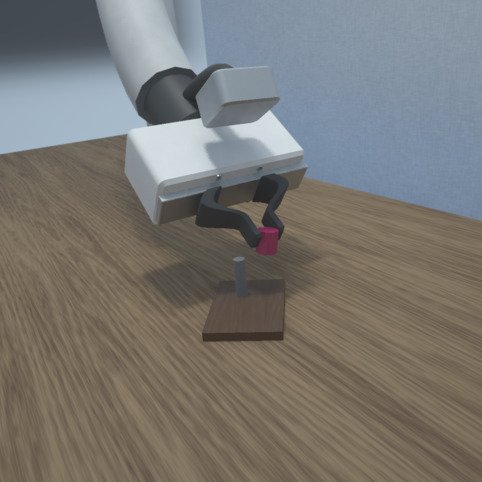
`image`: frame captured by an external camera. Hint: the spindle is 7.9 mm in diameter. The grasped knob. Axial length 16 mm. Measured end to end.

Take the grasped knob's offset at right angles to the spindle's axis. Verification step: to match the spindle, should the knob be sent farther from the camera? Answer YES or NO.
NO

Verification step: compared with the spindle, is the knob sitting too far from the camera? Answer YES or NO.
YES

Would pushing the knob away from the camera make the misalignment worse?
Yes

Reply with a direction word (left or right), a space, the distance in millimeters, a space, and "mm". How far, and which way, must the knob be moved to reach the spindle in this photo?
left 19.2 mm

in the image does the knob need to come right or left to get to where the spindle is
left

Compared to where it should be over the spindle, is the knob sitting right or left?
right

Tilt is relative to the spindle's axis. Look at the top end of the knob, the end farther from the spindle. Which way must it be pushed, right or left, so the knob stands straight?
Left

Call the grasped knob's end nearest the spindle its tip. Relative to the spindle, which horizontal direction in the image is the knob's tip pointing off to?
Left

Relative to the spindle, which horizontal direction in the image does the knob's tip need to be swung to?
Right
